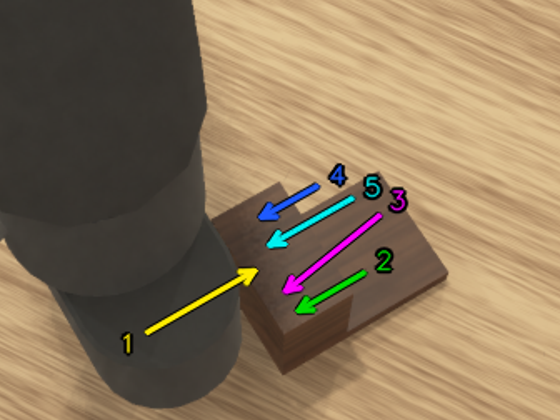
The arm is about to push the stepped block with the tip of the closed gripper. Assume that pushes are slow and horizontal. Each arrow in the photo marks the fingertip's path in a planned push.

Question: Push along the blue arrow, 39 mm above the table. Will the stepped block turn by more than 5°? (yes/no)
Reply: yes
